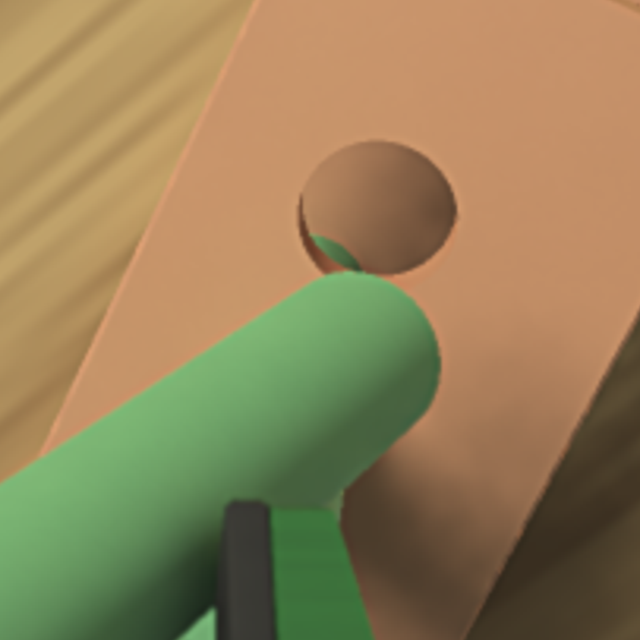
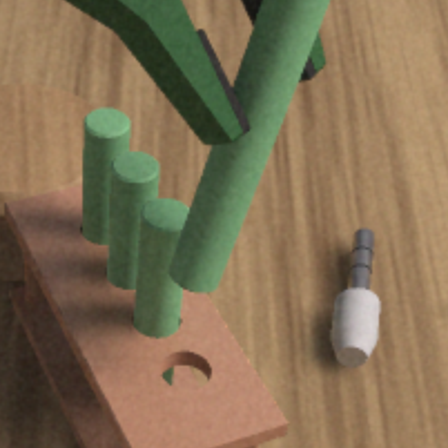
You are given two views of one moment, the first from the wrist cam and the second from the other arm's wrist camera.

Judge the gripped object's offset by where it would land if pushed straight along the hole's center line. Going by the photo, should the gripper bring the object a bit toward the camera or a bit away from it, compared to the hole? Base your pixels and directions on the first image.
A bit toward the camera, 1.5 mm.
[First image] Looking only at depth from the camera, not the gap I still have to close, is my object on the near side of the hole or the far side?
It's on the far side.
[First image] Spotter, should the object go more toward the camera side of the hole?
Yes
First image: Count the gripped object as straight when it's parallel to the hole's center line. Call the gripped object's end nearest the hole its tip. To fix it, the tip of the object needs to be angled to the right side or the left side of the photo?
It needs to be angled to the left side.
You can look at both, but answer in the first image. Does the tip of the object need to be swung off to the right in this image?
No.
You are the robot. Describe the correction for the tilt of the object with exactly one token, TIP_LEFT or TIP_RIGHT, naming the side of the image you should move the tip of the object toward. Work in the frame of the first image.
TIP_LEFT
